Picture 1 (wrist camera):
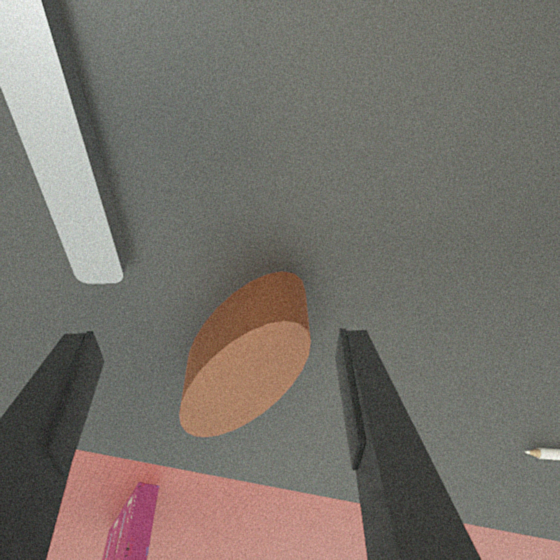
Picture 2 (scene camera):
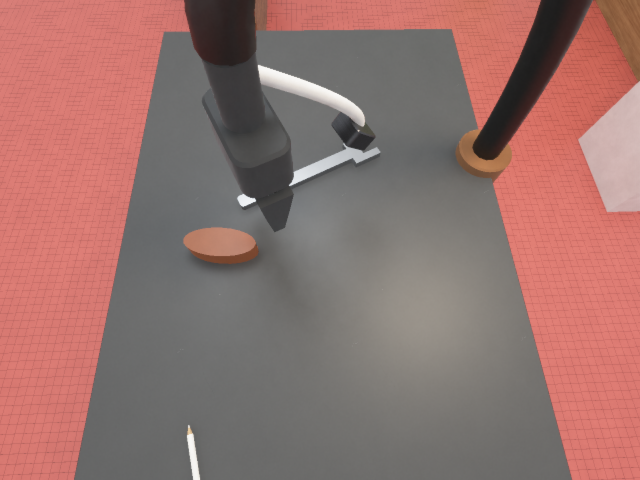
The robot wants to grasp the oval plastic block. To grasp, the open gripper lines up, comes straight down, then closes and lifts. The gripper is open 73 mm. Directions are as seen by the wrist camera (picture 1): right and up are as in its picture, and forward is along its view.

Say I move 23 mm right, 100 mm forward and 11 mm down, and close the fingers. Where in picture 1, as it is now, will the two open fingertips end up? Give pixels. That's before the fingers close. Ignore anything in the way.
(218, 340) and (356, 339)

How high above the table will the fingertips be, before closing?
8 mm

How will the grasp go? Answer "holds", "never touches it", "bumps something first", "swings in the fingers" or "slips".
bumps something first

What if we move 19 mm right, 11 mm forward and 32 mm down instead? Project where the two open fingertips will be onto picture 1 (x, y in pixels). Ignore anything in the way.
(171, 439) and (390, 435)

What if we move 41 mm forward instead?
(140, 331) and (324, 329)

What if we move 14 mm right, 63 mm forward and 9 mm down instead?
(186, 346) and (350, 344)

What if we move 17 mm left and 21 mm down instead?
(44, 414) and (282, 410)
